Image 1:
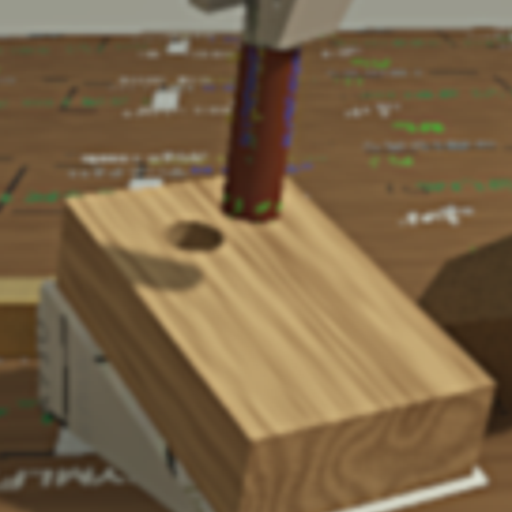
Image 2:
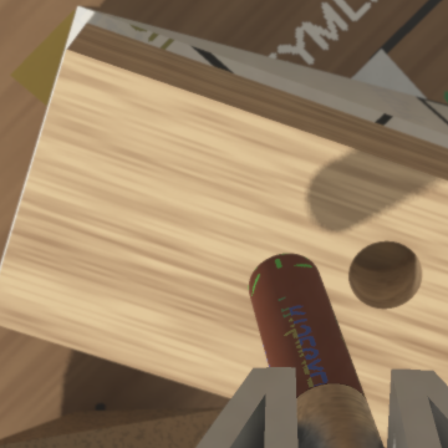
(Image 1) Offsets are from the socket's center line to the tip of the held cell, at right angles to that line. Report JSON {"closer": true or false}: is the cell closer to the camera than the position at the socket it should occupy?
{"closer": true}

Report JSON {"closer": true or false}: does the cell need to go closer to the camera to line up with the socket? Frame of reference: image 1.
{"closer": false}

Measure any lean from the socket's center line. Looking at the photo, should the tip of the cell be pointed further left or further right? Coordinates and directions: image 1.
It should be pointed further left.

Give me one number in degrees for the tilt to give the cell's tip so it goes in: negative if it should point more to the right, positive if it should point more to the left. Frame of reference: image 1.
+2°

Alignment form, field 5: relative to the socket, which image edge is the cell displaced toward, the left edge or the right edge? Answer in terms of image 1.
Right edge

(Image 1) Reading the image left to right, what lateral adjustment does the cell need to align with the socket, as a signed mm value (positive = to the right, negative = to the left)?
-9 mm

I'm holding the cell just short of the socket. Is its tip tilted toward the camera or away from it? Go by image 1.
Toward the camera.

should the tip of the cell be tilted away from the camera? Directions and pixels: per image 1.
yes
